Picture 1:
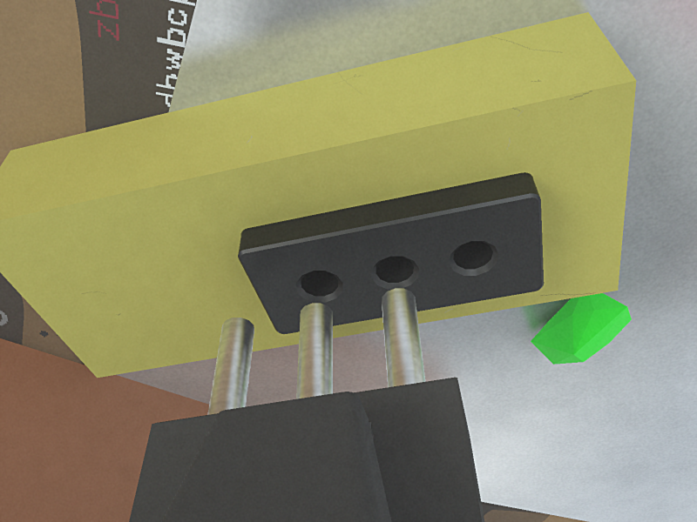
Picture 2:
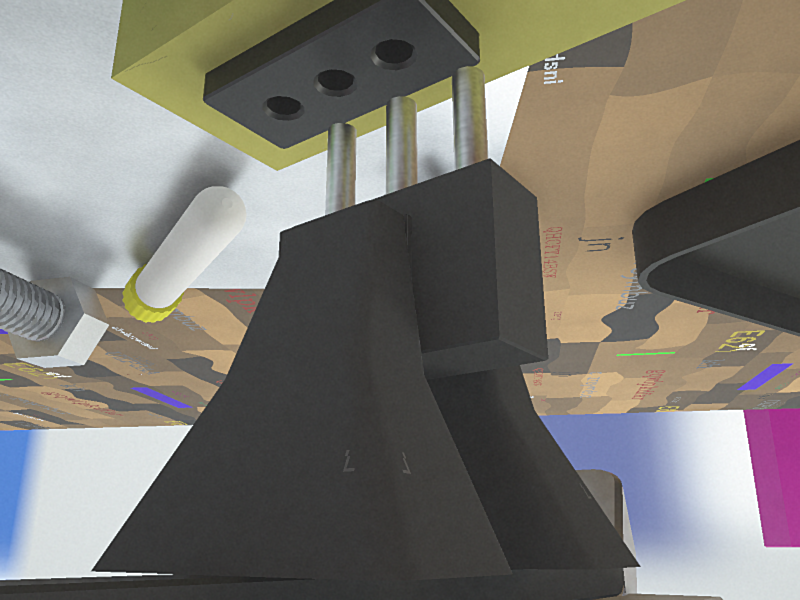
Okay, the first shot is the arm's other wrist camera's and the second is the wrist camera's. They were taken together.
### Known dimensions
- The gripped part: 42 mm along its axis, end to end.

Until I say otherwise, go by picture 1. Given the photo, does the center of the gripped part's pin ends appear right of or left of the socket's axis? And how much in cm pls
left, 1.2 cm
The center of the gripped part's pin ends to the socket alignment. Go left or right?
right
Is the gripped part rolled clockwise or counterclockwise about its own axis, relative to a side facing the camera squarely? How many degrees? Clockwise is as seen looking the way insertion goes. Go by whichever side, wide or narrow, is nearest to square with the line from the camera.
counterclockwise, 17 deg
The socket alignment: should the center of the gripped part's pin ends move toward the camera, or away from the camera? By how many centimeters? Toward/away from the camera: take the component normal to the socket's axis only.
0.0 cm
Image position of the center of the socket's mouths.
[395, 273]
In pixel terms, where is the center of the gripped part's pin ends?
[316, 314]
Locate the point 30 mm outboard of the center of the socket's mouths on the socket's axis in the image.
[412, 452]
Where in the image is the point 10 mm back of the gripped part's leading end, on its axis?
[315, 370]
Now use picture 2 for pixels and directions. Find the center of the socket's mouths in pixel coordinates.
[335, 83]
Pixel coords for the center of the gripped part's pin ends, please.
[401, 105]
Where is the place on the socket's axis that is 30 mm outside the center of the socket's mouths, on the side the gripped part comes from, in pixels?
[330, 251]
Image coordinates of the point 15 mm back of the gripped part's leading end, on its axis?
[401, 192]
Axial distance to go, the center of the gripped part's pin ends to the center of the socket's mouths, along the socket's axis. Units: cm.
0.8 cm
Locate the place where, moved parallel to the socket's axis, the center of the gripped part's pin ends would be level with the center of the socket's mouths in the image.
[401, 64]
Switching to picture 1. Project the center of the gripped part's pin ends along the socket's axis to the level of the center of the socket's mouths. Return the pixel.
[317, 276]
